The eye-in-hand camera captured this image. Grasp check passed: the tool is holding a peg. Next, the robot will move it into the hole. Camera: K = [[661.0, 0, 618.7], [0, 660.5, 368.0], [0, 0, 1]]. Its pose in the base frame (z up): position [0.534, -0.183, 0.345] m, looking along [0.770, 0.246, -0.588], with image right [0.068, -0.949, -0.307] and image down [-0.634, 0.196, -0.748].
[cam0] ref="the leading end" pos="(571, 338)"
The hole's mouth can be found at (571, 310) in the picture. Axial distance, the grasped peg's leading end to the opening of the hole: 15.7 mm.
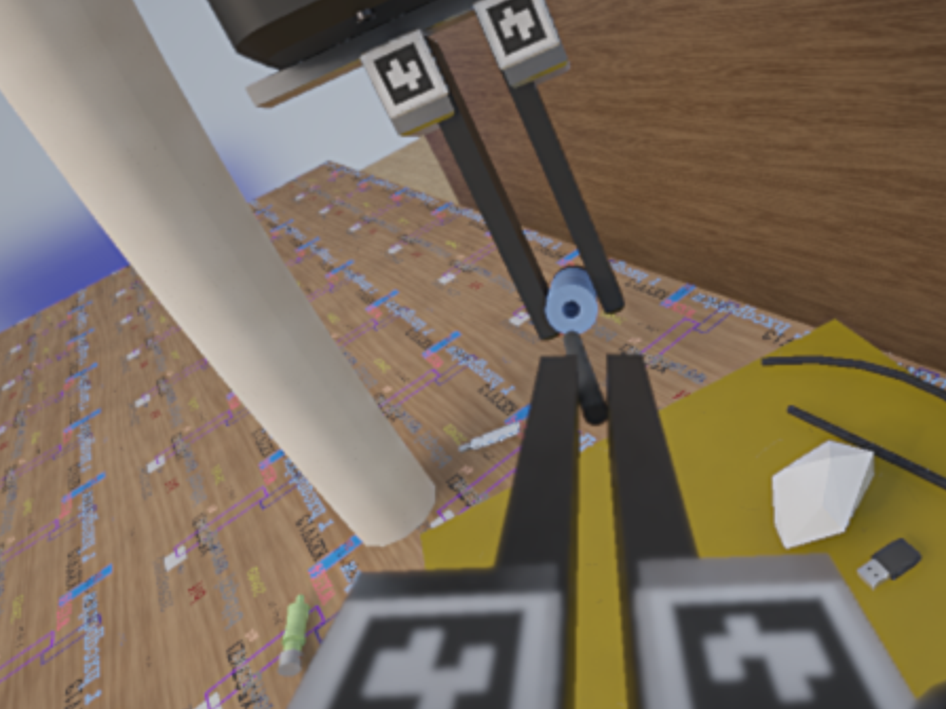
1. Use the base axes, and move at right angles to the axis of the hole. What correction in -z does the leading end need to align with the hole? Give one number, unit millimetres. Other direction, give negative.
-3.5
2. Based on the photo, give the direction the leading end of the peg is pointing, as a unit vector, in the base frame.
[0.89, 0.32, -0.32]
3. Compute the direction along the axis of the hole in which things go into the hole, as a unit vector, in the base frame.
[0.93, 0.21, -0.29]
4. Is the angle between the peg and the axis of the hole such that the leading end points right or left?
left
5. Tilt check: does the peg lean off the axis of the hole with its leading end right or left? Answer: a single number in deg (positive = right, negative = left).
-5.4
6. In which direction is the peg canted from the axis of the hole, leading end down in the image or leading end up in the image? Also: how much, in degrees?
3.4 deg down
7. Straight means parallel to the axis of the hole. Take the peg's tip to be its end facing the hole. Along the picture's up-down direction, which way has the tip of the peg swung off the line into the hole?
Downward
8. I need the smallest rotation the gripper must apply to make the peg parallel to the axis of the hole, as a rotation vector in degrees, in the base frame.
[-1, -2, -6]
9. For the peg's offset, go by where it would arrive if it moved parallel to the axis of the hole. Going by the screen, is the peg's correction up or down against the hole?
The correction is up on the screen.
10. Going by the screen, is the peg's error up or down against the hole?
The error is down on the screen.
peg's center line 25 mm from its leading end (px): (579, 363)
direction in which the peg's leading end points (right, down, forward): [-0.14, -0.27, 0.95]
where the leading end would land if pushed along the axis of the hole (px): (572, 323)
